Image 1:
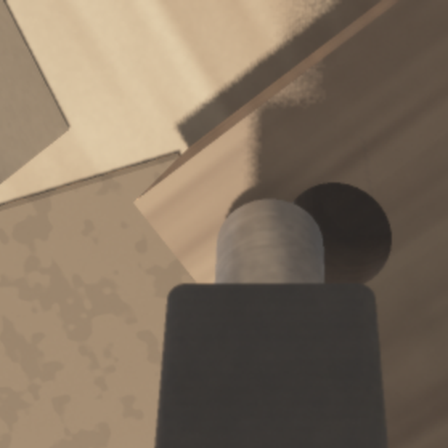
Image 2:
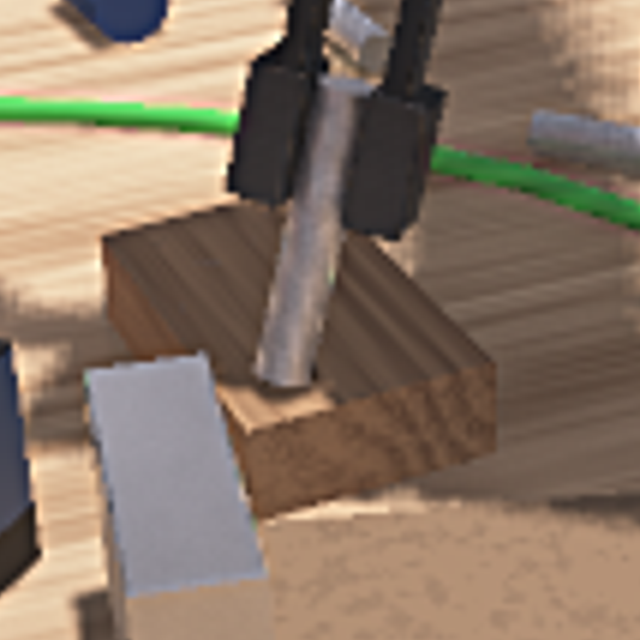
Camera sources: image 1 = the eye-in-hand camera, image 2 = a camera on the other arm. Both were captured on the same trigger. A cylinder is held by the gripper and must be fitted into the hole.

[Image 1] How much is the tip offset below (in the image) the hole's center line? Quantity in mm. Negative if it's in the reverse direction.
0.4
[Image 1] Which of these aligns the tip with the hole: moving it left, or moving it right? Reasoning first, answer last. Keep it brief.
Tip at (269, 246), hole at (336, 236)
Gap along the axis ≈ 2.4 mm
Pushed straight in, it lands at (276, 236)
Its miss has a component of 60.5 px left
Scale that way ≈ 12.07 px/mm
Offset = 60.5 / 12.07 = 5.0 mm
Final answer: Right
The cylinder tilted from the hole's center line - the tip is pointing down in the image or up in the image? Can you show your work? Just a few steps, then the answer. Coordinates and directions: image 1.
Tip at (269, 246)
10 mm back along its center line: (269, 313)
If it were straight, that would be at (239, 287)
The difference has a component of 25.4 px down in the image
At about 12.36 px/mm, that's 25.4 / 12.36 = 2.1 mm
Its back end leans asin(2.1 / 10) = 12° that way, so its tip points up in the image
Final answer: Up
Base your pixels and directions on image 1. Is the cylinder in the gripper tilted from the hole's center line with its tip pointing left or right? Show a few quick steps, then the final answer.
Tip at (269, 246)
10 mm back along its center line: (269, 313)
If it were straight, that would be at (239, 287)
The difference has a component of 29.1 px right
At about 12.85 px/mm, that's 29.1 / 12.85 = 2.3 mm
Its back end leans asin(2.3 / 10) = 13° that way, so its tip points left
Final answer: Left
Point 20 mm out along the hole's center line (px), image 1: (280, 323)
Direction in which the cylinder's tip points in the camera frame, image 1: [0.00, -0.62, 0.79]
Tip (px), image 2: (282, 374)
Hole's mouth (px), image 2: (289, 369)
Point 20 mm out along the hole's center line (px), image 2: (282, 253)
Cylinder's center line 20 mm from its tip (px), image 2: (310, 249)
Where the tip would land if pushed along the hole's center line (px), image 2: (282, 387)
